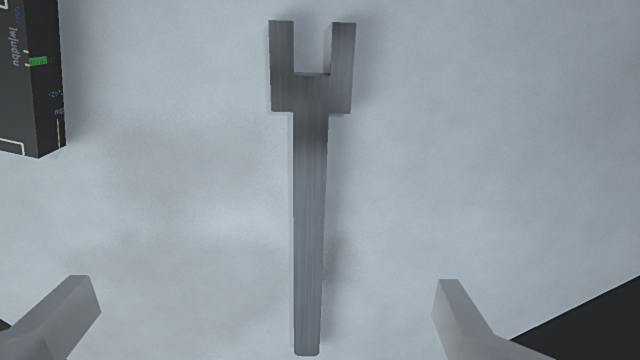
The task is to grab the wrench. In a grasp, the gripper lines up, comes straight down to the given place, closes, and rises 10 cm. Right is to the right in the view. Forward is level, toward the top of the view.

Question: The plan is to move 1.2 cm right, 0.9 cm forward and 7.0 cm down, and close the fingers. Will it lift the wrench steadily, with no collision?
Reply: Yes.

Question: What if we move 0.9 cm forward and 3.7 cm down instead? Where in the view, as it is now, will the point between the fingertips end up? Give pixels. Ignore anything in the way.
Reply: (277, 213)

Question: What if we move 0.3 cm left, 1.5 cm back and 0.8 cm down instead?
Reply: (261, 312)

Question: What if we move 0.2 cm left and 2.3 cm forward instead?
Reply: (252, 234)
